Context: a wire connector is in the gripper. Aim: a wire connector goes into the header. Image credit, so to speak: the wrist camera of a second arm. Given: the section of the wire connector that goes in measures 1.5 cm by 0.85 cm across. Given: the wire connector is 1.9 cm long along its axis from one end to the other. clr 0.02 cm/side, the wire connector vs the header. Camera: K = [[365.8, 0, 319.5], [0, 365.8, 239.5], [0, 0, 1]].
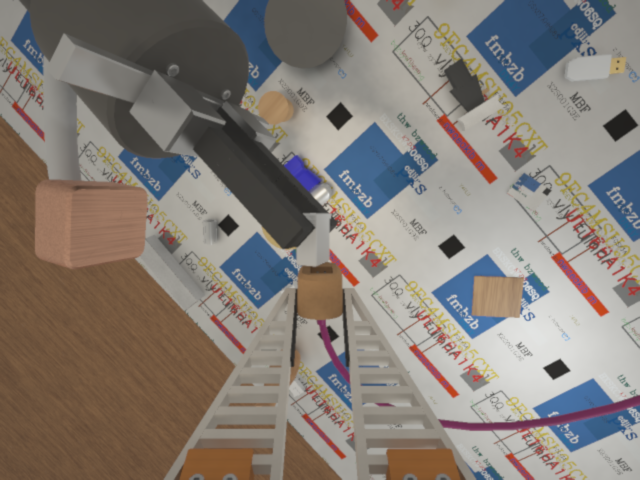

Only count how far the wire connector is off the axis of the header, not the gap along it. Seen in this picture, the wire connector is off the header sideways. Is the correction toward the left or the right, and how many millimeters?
Toward the right, 3.0 mm
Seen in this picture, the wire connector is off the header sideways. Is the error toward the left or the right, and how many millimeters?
Toward the left, 3.0 mm
